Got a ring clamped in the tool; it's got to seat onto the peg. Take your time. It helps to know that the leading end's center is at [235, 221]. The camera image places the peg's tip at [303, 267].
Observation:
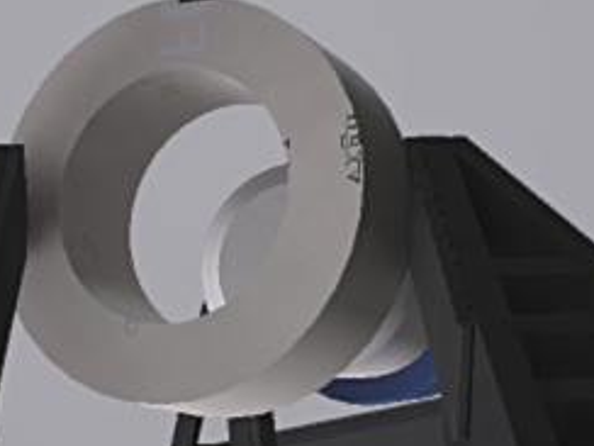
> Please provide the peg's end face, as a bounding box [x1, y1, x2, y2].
[219, 181, 389, 354]

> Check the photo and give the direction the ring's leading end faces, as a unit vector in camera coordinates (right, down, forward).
[0.44, 0.26, 0.86]

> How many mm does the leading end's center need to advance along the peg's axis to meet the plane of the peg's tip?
Hard to tell from nearly end-on: about 6 to 21 mm. A look from the side would help.

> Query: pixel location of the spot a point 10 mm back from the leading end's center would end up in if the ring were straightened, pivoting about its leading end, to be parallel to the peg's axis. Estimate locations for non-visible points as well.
[209, 209]

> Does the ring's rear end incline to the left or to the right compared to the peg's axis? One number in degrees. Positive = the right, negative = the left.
-15

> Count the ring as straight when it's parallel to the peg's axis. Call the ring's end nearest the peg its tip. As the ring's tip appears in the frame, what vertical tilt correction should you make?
Tip tilted up

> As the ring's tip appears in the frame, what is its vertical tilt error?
Tip tilted down

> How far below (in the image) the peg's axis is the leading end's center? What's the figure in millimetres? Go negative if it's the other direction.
-3.0

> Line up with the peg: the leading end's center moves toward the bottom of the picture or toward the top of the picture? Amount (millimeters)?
down, 3.0 mm
